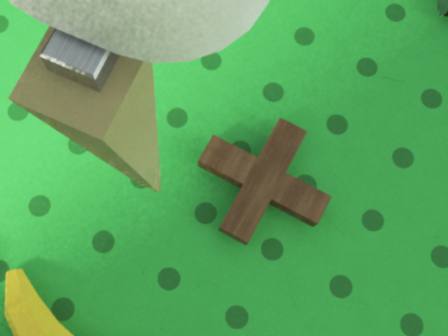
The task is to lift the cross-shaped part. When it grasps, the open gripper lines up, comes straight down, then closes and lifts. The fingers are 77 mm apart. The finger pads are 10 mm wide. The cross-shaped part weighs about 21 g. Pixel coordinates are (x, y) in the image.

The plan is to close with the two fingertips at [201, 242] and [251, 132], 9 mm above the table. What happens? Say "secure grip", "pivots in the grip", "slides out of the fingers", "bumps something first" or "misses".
secure grip
